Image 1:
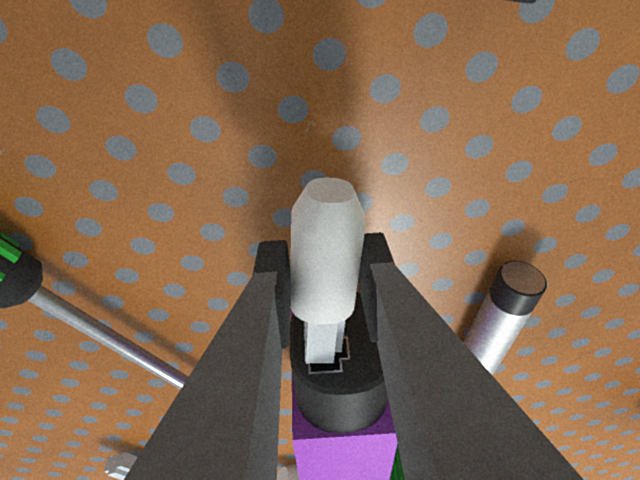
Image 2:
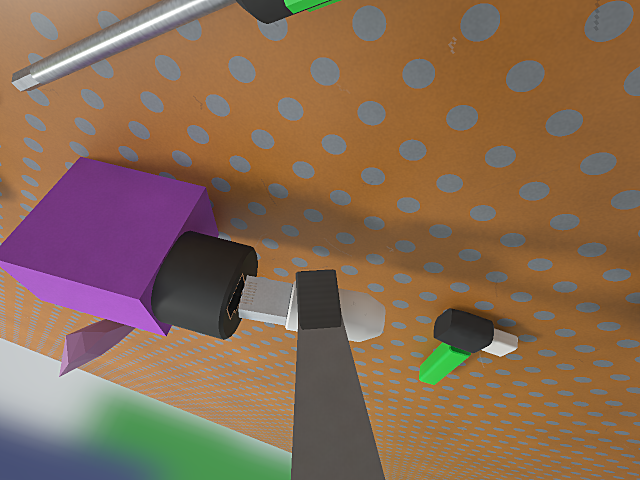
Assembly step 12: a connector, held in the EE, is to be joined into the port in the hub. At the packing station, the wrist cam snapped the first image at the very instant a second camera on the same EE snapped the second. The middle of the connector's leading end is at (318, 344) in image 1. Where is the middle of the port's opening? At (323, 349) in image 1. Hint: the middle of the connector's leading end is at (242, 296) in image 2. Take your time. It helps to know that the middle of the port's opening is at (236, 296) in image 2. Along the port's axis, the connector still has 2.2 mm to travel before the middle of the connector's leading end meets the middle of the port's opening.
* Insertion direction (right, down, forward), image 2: [-0.96, -0.24, 0.11]
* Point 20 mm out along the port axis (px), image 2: (296, 312)
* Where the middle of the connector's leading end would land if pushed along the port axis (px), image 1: (318, 349)

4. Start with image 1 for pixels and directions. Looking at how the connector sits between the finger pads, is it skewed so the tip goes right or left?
Left

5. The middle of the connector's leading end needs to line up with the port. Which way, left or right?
Right
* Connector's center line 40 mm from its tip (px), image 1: (328, 210)

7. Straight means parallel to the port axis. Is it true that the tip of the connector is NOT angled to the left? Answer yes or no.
no

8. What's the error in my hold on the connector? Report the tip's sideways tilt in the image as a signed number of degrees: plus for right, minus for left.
-5°

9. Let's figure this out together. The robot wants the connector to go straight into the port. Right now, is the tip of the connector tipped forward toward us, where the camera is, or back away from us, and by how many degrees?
Forward toward us, 8 degrees.

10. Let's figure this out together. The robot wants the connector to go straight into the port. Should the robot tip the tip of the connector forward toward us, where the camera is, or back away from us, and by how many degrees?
Back away from us, 8 degrees.
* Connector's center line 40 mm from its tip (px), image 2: (366, 318)
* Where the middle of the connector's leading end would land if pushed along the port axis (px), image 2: (235, 294)
